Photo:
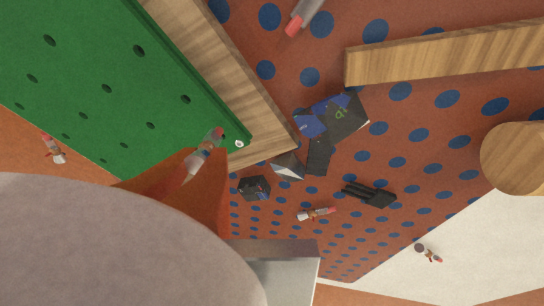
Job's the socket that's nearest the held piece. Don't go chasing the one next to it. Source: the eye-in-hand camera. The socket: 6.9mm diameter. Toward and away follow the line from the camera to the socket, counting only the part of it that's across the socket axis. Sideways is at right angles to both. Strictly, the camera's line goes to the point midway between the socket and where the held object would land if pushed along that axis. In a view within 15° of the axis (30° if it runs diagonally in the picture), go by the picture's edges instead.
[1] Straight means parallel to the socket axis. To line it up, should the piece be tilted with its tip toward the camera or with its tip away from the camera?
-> Tilt it 16° with its tip toward the camera.
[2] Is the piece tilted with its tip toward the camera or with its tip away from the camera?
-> It's tilted 16° with its tip away from the camera.
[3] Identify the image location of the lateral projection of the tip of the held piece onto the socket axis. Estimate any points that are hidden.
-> (219, 139)
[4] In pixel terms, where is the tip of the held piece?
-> (219, 130)
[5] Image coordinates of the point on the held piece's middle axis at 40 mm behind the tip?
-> (199, 158)
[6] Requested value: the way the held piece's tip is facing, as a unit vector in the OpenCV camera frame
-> [0.03, -0.48, 0.87]
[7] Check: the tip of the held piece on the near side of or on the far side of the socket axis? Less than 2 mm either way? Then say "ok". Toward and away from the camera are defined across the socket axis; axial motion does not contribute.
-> Near side
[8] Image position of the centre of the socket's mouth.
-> (221, 136)
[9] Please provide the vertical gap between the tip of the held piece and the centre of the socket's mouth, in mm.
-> 3.5 mm
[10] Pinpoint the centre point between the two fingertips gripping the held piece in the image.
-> (206, 151)
